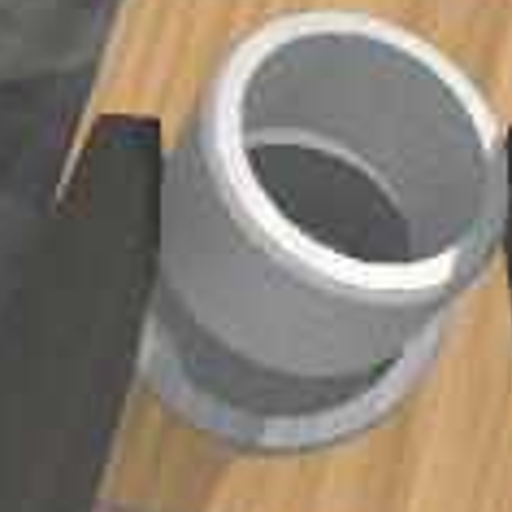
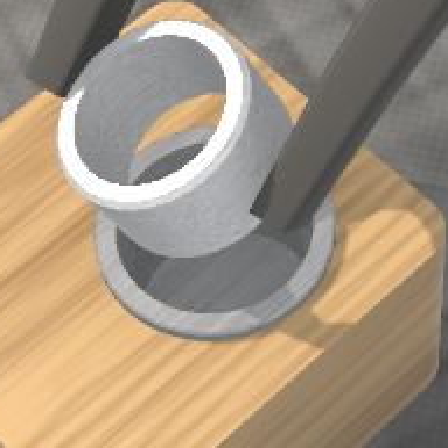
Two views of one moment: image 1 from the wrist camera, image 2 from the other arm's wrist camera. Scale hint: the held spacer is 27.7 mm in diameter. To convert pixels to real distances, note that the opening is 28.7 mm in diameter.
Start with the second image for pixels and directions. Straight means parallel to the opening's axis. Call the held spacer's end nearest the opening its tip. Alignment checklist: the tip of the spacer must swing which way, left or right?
left
